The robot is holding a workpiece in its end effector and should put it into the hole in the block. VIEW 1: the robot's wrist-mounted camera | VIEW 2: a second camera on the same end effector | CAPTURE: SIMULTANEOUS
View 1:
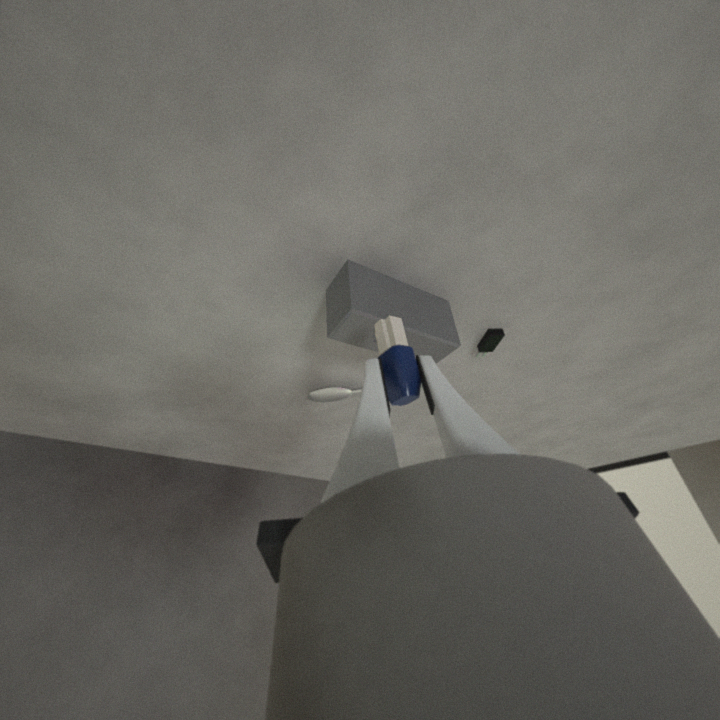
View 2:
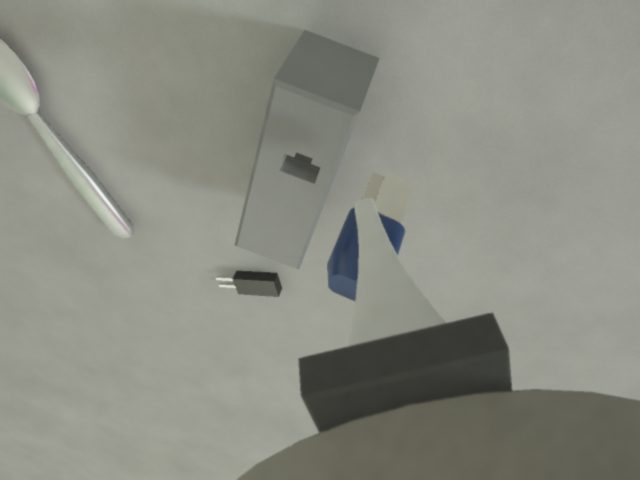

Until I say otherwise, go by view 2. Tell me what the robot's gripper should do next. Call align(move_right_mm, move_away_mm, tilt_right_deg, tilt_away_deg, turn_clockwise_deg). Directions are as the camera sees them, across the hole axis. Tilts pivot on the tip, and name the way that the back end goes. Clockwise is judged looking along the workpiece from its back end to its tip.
align(-26.9, 17.6, 3, -8, 0)
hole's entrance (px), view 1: [383, 337]
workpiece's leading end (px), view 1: [387, 323]
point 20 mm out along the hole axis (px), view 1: [388, 368]
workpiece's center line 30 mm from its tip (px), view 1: [401, 386]
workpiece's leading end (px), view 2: [389, 187]
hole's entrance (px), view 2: [299, 169]
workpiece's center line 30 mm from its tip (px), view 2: [358, 269]
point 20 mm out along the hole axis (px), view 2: [281, 208]
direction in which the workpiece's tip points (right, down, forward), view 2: [0.33, -0.73, 0.60]
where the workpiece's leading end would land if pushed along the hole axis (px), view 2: [397, 154]
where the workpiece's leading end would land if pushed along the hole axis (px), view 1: [383, 296]
